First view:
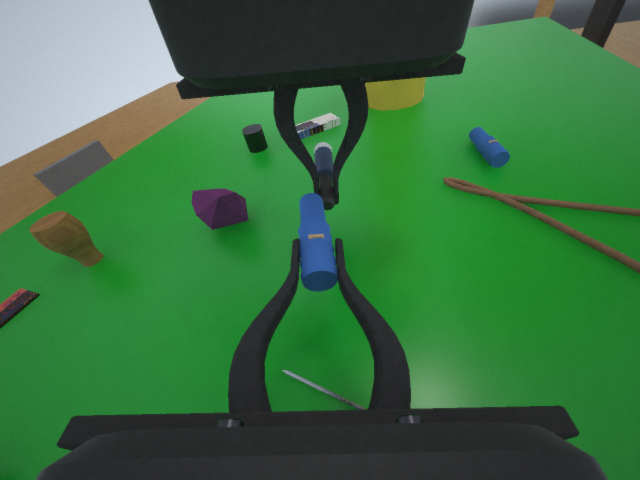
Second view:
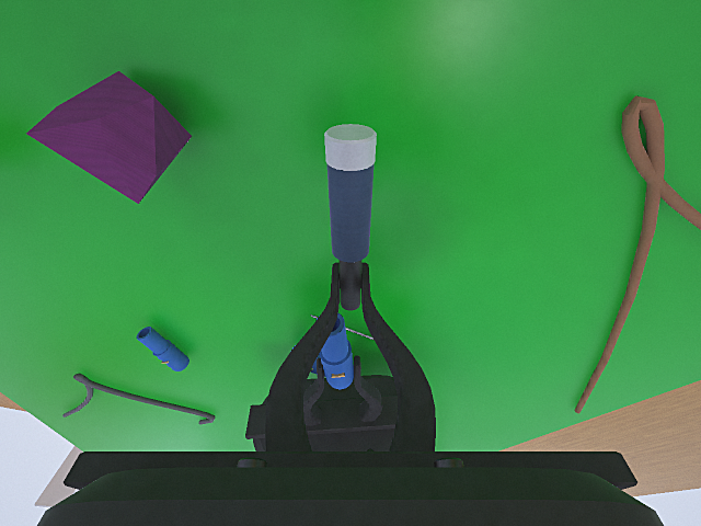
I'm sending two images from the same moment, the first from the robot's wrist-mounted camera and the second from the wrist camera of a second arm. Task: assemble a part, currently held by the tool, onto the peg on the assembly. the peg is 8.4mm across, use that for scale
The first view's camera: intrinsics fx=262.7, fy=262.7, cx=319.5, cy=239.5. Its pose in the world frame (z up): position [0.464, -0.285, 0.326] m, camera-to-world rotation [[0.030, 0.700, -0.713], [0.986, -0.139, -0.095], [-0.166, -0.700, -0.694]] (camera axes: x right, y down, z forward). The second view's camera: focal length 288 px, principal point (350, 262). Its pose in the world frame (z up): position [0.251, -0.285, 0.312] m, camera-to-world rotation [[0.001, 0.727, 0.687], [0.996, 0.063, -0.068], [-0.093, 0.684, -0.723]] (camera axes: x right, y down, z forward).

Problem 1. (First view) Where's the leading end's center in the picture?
(311, 202)

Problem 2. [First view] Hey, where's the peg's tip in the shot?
(327, 205)

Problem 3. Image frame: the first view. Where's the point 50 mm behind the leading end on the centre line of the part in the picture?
(319, 279)

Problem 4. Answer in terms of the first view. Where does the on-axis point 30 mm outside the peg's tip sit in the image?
(330, 243)

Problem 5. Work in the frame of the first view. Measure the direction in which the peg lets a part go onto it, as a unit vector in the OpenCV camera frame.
[-0.03, -0.69, 0.72]

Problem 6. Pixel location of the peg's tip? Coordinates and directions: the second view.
(350, 304)

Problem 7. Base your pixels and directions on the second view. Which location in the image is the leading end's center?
(329, 323)

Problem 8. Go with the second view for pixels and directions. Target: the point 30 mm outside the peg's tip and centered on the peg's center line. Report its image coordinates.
(350, 343)

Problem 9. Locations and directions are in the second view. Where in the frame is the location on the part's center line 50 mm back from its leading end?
(340, 375)

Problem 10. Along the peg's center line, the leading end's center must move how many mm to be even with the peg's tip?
4.1 mm

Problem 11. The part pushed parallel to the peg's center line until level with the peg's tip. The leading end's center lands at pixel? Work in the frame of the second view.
(329, 317)

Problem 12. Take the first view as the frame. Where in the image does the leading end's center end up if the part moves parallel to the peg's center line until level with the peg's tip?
(311, 197)

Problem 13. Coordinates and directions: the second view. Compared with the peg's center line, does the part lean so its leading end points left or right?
left

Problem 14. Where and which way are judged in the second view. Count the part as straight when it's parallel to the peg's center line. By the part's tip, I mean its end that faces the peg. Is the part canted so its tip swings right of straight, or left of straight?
Left

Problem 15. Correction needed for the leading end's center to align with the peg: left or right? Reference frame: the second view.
right

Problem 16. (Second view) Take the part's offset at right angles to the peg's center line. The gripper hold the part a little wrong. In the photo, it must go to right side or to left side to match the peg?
Right side

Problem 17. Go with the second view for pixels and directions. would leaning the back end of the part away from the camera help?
no

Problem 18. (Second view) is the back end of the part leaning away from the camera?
yes

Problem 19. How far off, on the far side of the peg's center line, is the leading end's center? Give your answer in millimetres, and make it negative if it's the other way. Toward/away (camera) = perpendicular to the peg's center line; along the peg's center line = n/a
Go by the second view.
-5.7
